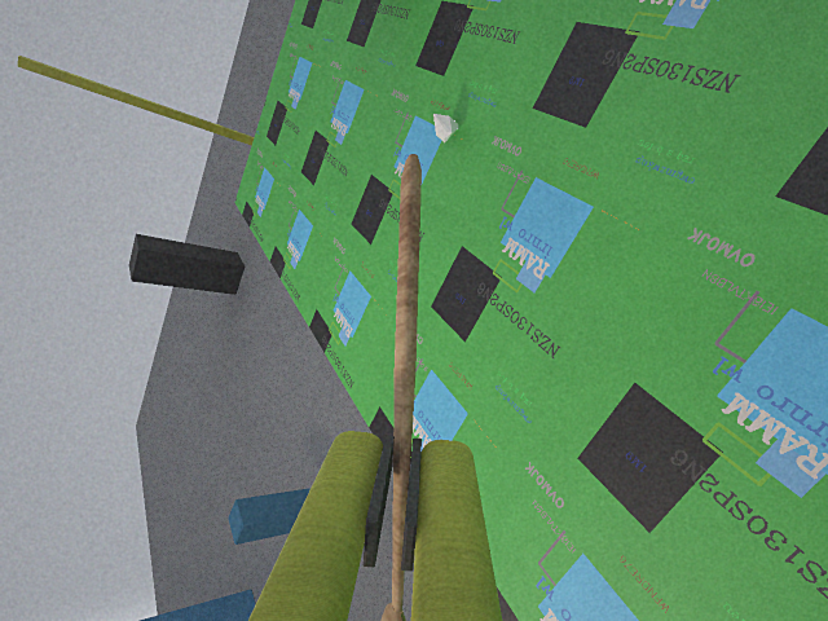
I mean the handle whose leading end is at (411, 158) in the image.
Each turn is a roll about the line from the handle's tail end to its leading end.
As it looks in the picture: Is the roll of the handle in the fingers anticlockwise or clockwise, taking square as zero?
Clockwise

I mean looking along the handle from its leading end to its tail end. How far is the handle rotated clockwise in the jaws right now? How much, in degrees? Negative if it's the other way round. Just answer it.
-19
